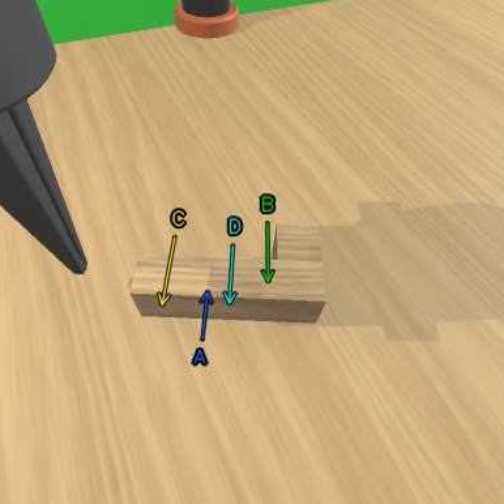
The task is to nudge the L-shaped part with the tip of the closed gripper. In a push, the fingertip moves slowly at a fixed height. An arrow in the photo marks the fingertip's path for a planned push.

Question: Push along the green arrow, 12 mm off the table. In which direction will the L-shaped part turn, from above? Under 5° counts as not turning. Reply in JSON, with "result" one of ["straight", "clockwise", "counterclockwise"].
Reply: {"result": "clockwise"}
